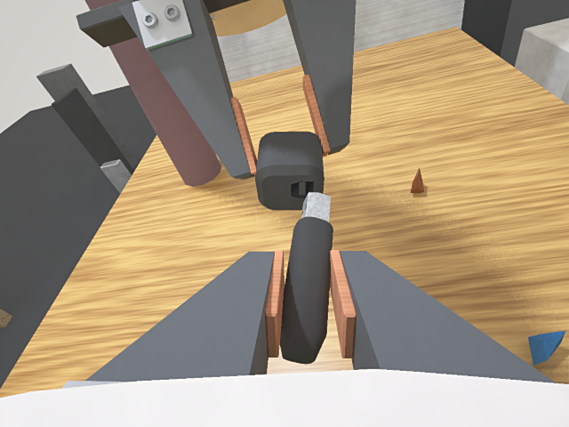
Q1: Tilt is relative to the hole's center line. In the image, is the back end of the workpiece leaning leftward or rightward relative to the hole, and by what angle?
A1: Leftward, 7°

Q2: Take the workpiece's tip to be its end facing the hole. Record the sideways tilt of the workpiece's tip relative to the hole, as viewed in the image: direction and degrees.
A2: Right, 7°

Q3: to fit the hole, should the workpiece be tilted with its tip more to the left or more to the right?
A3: left

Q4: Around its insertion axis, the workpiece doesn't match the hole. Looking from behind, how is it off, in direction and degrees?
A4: Clockwise by 17°

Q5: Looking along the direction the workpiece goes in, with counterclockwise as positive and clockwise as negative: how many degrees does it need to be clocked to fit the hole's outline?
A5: 17°

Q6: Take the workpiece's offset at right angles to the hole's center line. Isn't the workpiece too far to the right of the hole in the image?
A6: Yes
